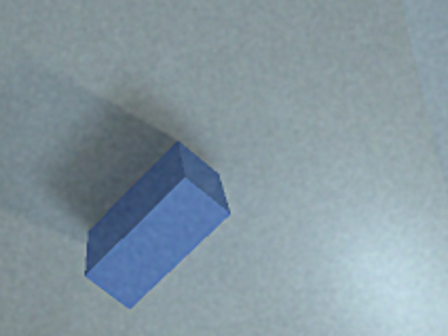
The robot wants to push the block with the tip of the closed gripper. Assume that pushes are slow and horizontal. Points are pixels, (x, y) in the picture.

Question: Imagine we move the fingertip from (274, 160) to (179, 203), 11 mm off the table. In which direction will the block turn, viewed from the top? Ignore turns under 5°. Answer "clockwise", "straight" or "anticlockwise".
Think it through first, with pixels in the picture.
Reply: In the picture, it goes mostly left.
The center of mass is at (154, 223). Projected to the push's height, it's at (153, 216).
The push's line passes through the center of mass.
Pushing left, through the center of mass, slides it with almost no turn.
Answer: straight
